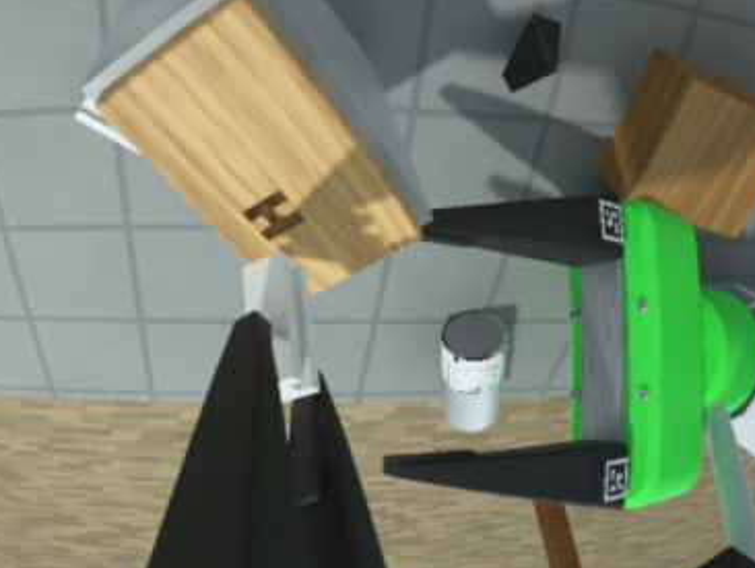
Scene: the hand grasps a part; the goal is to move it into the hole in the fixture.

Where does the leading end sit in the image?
[274, 268]
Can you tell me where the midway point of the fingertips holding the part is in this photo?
[280, 344]
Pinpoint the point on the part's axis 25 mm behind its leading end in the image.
[283, 370]
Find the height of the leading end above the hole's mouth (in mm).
10.7 mm
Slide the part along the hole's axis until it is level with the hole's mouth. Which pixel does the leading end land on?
[273, 238]
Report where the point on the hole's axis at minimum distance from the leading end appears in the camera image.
[275, 245]
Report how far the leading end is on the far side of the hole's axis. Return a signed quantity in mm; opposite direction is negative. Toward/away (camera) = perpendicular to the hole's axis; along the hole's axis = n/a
6.7
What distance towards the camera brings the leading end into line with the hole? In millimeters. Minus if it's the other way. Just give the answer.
6.7
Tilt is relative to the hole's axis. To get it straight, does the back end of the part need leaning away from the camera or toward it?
Toward the camera
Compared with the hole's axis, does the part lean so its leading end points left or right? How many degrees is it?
Left, 2°
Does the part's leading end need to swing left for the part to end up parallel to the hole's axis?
No
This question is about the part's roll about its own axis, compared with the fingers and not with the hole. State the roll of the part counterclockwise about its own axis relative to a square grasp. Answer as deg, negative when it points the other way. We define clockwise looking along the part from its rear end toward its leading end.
-1
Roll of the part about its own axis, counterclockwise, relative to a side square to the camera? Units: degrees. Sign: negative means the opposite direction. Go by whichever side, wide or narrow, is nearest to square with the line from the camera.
31
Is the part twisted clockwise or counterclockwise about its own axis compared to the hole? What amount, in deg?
0°
